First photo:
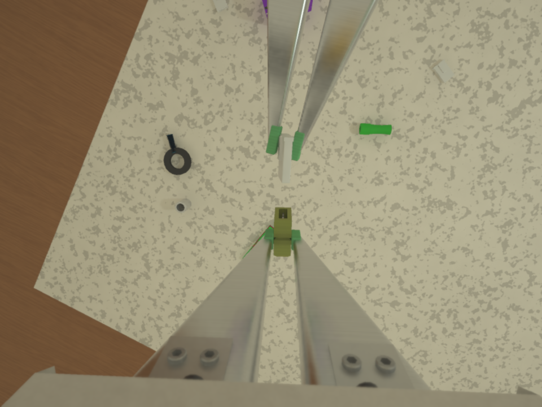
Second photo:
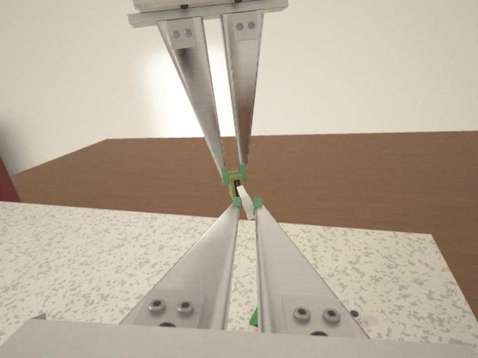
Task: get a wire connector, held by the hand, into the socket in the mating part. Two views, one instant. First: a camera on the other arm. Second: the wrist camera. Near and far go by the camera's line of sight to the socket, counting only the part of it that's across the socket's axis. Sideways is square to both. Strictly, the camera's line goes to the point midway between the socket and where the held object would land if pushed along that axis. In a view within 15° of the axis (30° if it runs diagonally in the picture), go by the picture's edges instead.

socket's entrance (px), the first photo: (283, 213)
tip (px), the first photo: (283, 179)
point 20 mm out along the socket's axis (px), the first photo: (283, 180)
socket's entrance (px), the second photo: (238, 189)
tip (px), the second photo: (242, 195)
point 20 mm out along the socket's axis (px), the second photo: (242, 197)
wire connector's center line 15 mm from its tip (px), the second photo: (245, 202)
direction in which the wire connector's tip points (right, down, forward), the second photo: [-0.13, -0.26, 0.96]
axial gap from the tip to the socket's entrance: 20.9 mm
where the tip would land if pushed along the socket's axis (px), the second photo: (237, 187)
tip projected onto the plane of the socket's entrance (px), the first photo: (282, 214)

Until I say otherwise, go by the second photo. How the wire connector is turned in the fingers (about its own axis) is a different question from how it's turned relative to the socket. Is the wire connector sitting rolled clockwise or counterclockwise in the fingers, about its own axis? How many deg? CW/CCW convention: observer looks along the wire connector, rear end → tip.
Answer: 19° counterclockwise

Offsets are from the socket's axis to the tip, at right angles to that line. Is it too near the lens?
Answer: Yes

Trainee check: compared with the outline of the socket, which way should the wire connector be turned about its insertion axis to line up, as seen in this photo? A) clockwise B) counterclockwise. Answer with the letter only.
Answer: A

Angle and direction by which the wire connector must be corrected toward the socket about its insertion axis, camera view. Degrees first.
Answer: 9° clockwise

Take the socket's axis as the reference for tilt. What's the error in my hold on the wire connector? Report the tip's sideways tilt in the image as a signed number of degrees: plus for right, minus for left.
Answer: 2°

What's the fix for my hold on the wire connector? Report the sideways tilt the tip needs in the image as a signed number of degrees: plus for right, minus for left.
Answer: -2°
